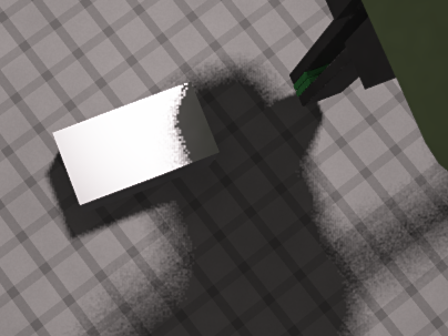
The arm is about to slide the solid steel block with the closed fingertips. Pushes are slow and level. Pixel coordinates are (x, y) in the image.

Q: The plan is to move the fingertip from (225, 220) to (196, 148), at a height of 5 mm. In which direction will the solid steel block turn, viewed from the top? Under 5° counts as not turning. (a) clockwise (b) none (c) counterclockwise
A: c
